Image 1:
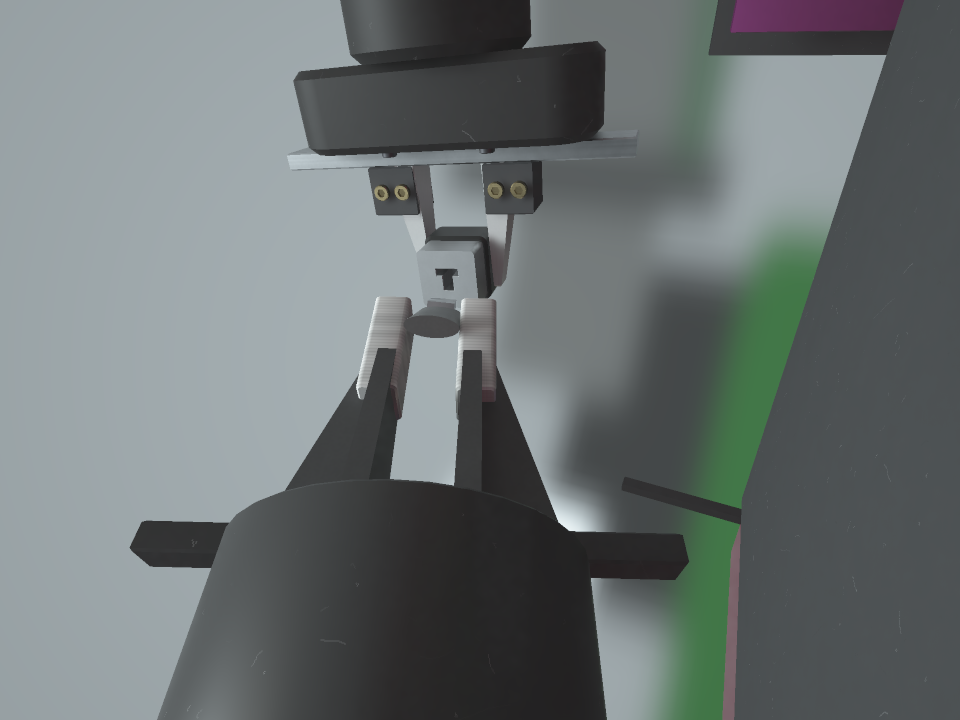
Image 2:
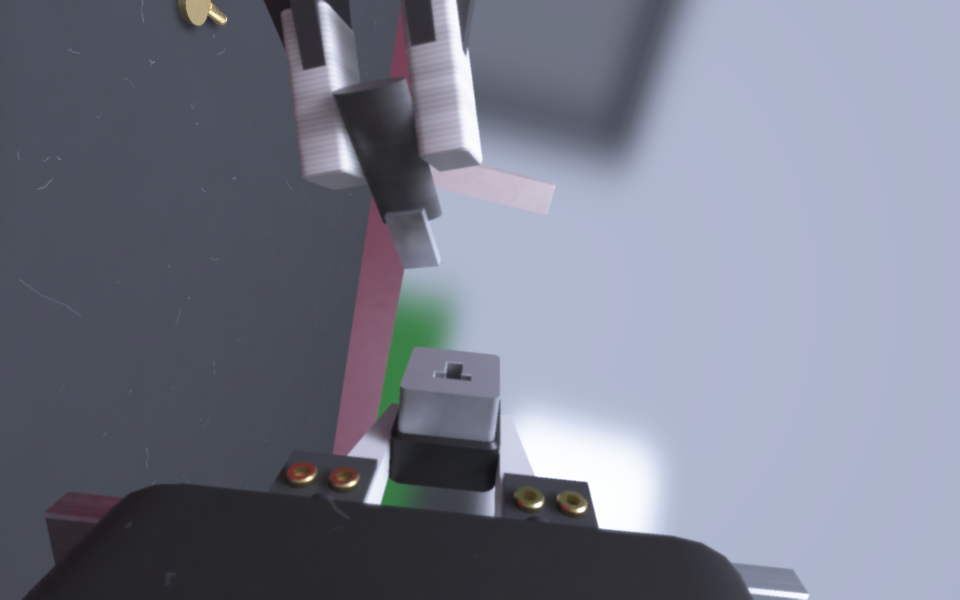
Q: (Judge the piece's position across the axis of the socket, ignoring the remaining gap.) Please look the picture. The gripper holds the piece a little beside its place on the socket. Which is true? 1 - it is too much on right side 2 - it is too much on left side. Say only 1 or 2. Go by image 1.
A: 1
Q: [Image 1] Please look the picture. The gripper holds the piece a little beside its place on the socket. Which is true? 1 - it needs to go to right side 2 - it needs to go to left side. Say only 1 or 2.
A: 2
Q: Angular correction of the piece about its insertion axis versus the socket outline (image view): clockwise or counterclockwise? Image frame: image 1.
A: counterclockwise
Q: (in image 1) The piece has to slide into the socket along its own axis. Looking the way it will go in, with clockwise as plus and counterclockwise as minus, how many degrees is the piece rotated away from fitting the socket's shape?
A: +8°
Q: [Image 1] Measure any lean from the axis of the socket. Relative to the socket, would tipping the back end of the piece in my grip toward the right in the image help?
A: No
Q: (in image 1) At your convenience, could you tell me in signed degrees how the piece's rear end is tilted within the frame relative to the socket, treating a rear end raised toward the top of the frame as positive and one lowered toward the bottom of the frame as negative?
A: +21°
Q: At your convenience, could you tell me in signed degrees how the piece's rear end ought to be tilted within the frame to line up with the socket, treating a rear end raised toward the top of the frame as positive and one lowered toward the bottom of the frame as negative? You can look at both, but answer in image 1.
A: -21°
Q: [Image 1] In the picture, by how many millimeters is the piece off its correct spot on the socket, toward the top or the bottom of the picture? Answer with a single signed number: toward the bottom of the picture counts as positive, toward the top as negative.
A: -1.5 mm
